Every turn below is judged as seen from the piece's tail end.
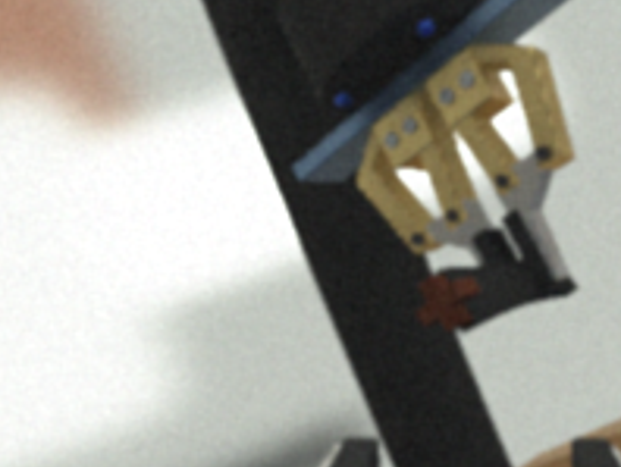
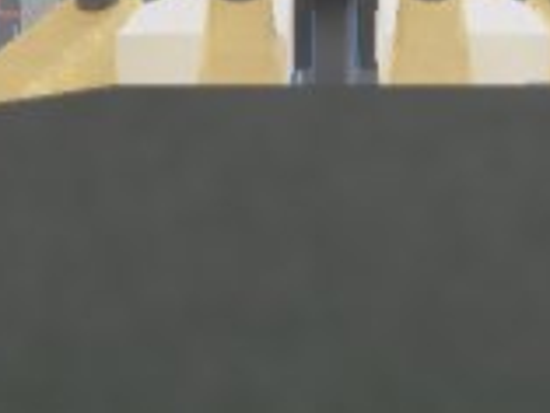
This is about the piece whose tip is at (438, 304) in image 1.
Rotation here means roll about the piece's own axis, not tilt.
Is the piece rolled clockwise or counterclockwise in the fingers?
Clockwise

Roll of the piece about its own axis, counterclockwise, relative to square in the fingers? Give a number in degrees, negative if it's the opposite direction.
-7

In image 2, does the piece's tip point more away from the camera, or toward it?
Away
